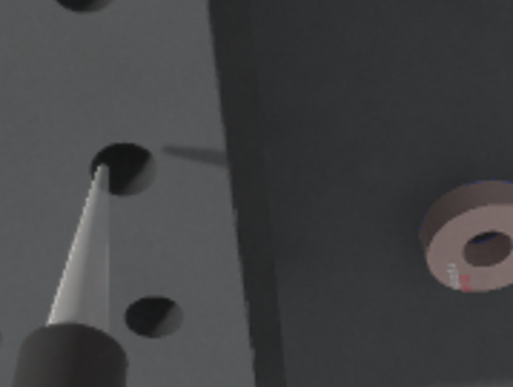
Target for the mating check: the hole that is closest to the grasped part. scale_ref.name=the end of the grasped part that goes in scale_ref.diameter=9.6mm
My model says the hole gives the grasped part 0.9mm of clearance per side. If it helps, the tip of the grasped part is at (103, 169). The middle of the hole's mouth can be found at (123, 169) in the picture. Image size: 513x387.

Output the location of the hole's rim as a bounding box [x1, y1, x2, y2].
[90, 142, 157, 196]
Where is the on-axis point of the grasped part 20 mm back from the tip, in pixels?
(90, 250)
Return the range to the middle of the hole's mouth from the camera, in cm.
19.0 cm
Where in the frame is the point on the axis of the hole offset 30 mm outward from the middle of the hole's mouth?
(123, 290)
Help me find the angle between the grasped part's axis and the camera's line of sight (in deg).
37.4
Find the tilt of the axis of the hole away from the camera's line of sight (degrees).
37.3
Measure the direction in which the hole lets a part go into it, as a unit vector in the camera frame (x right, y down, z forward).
[0.06, -0.69, 0.72]
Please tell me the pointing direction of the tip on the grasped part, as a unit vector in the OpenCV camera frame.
[0.14, -0.69, 0.71]
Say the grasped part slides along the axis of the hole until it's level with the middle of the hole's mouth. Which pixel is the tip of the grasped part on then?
(104, 139)
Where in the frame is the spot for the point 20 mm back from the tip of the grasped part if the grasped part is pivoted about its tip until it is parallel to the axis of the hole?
(101, 251)
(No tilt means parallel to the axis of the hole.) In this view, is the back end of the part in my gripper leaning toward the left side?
Yes
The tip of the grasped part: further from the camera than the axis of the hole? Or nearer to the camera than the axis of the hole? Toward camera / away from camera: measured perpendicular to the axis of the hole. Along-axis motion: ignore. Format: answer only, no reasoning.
nearer
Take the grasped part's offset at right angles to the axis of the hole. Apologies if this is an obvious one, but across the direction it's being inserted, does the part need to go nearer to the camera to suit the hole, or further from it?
further
